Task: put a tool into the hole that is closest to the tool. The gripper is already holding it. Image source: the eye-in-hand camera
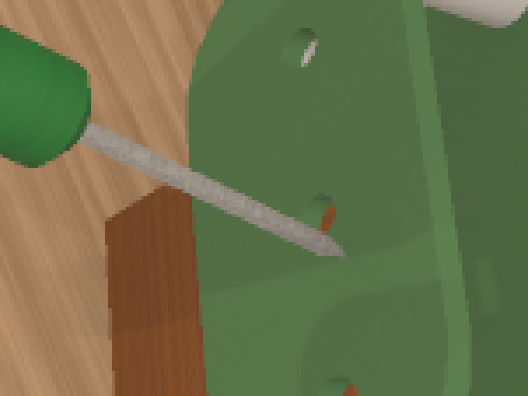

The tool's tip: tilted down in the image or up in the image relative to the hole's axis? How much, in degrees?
9.1° down
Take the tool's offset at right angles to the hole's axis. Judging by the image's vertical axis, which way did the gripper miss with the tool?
Down
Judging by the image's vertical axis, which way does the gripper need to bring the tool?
Up
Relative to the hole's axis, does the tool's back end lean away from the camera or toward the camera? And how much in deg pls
0.6° toward
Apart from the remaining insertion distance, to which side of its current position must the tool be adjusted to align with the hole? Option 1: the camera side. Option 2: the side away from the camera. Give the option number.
2
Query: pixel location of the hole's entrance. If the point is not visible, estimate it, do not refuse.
[316, 217]
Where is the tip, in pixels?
[344, 255]
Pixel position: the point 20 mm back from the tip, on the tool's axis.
[188, 181]
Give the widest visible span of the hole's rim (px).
47
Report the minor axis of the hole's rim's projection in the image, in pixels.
33
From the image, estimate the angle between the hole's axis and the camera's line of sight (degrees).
46.1
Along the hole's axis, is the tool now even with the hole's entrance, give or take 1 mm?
yes
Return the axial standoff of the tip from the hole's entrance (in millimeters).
0
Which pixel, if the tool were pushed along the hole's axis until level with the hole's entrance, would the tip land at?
[346, 255]
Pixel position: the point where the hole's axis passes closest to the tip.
[315, 217]
